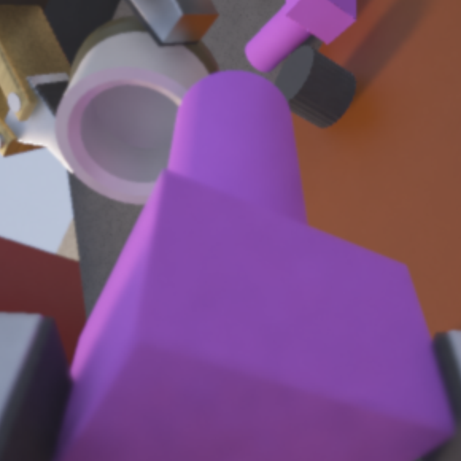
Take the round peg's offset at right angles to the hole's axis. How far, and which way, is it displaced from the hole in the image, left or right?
18.4 mm right
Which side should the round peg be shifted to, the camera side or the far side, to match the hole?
The far side, 8.9 mm.
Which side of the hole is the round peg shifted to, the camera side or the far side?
The camera side, 8.9 mm.
